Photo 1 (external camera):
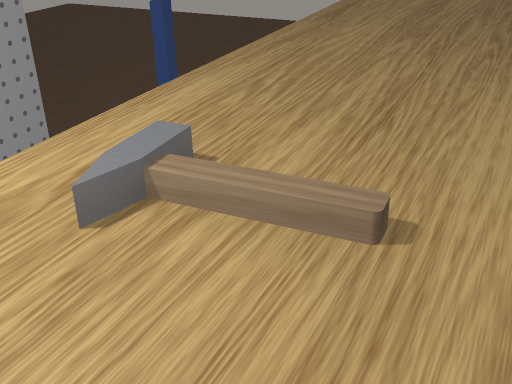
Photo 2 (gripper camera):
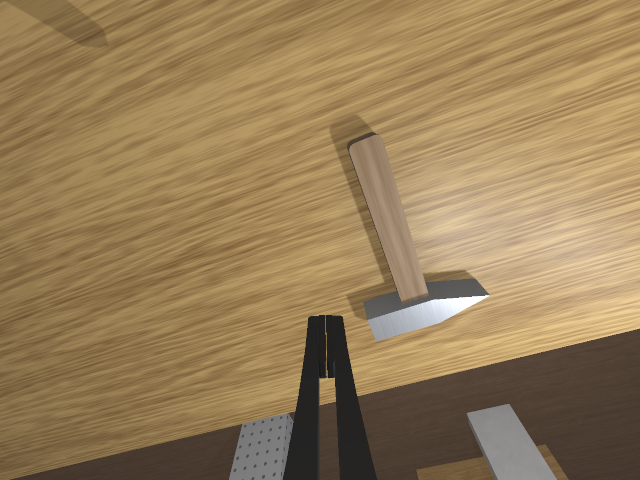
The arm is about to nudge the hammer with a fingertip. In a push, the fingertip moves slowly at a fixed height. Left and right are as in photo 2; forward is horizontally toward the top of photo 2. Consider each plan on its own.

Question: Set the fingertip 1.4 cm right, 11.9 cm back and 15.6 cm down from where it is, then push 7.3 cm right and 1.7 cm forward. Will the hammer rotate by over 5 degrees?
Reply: No

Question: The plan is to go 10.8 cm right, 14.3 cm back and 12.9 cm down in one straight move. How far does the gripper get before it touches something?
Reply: All the way

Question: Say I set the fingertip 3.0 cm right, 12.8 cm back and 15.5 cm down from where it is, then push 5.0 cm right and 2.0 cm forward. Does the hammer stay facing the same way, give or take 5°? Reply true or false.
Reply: true
